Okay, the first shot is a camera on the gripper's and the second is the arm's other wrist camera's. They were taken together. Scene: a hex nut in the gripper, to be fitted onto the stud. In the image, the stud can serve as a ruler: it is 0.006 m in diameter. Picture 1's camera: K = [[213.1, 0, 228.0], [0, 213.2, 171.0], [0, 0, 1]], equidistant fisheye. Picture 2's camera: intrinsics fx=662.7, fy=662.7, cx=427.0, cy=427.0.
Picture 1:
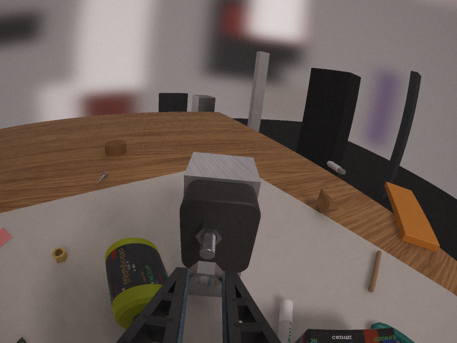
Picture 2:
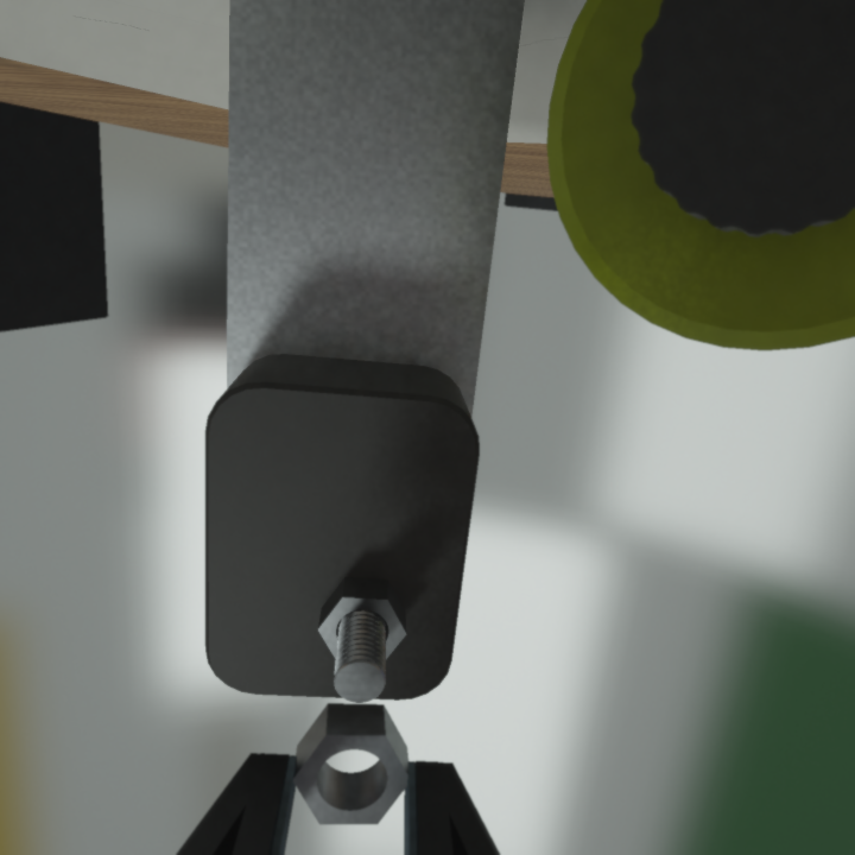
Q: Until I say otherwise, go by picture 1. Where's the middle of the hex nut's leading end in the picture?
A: (206, 268)

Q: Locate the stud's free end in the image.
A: (207, 254)

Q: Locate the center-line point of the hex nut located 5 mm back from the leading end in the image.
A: (205, 280)

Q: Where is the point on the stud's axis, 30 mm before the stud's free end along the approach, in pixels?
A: (201, 328)

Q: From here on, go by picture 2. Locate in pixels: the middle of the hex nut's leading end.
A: (352, 744)

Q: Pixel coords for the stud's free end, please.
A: (359, 682)

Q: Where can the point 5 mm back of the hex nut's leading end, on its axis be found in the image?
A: (352, 779)

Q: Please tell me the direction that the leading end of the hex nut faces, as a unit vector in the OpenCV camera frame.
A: [-0.10, -0.21, 0.97]

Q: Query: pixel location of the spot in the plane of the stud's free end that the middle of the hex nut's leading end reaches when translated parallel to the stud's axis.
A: (356, 691)

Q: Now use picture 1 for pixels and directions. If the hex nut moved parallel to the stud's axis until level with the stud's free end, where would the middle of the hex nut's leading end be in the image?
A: (208, 252)

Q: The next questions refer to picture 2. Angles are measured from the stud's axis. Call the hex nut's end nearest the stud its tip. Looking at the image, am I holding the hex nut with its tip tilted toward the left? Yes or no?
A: Yes

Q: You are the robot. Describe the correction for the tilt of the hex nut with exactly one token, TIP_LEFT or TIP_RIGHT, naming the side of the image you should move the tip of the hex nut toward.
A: TIP_RIGHT

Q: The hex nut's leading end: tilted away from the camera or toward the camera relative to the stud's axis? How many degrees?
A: Away, 6°

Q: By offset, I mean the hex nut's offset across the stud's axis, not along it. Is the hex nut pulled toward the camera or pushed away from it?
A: pushed

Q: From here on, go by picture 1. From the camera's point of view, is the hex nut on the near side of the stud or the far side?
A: The near side.

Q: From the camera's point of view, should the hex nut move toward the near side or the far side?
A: Toward the far side.
